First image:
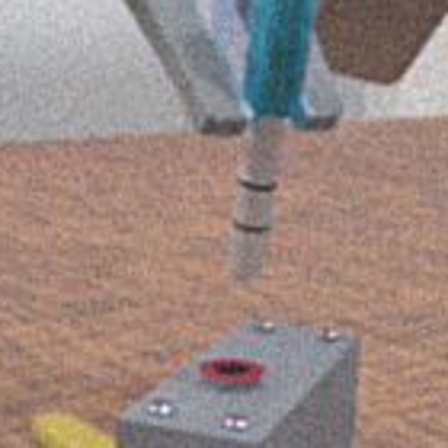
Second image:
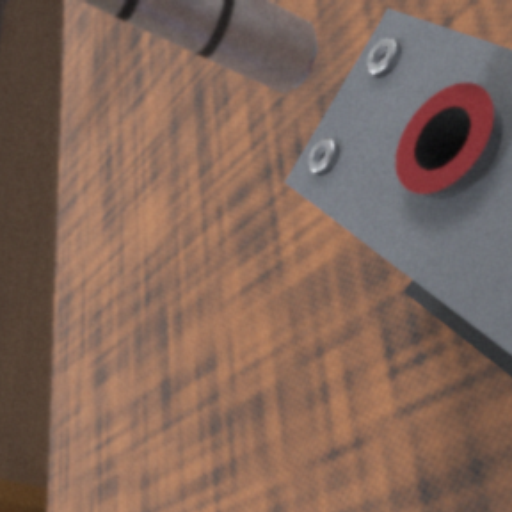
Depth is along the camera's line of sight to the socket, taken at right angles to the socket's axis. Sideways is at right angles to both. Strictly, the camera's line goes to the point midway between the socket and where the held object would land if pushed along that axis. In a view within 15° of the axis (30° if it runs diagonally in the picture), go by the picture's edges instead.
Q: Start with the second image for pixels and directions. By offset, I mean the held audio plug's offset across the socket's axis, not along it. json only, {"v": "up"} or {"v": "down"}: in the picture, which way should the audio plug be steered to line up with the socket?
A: {"v": "up"}
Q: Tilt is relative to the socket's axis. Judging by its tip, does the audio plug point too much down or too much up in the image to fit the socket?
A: up
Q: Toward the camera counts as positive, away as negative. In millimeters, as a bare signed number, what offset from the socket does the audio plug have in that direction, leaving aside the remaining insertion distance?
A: -1.4
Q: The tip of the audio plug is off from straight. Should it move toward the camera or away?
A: away
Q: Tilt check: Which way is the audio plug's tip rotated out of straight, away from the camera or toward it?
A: The tip is rotated 7° toward the camera.
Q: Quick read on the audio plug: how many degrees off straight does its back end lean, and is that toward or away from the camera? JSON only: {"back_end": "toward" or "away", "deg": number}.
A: {"back_end": "away", "deg": 7}
